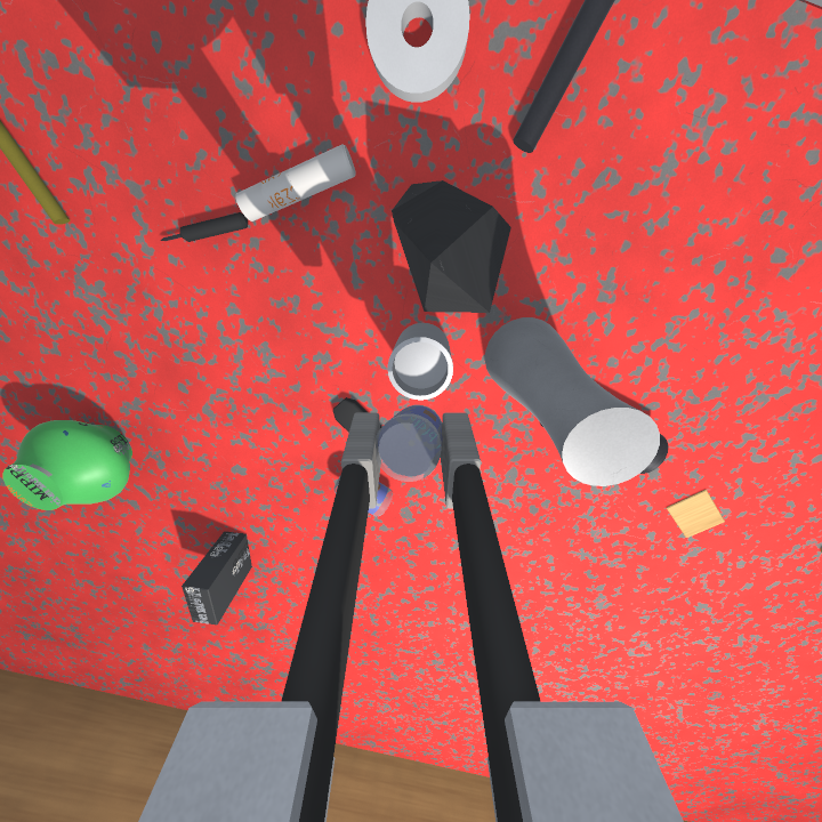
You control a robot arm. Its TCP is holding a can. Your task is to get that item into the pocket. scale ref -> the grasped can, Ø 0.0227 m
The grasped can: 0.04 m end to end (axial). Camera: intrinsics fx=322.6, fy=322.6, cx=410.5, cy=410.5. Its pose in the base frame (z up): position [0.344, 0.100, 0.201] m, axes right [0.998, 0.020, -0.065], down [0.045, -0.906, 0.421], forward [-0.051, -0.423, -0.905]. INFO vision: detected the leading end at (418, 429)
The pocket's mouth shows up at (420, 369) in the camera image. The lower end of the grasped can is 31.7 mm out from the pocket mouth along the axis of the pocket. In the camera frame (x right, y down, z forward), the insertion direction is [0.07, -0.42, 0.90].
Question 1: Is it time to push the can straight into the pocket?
Not yet. Tilt the can's tail end 5.0° right and 17.3° away from the camera, pivoting on its leading end. Shift the can 2.2 mm left and 17.7 mm toward the camera. Then slide it straight in.
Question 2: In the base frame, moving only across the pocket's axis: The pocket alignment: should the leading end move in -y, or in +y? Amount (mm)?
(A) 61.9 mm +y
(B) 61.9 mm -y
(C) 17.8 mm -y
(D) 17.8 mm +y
D
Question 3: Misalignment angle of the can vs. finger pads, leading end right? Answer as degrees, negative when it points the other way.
7.0
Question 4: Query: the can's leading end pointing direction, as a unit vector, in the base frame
[0.07, -0.30, -0.95]
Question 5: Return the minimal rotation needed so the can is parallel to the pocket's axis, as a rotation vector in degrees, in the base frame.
[18, 4, 0]
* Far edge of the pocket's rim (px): (417, 395)
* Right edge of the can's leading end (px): (438, 431)
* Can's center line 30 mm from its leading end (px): (409, 444)
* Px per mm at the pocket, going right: 1.9
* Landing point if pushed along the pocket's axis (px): (420, 401)
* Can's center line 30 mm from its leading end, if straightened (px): (414, 467)
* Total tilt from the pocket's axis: 18.0°
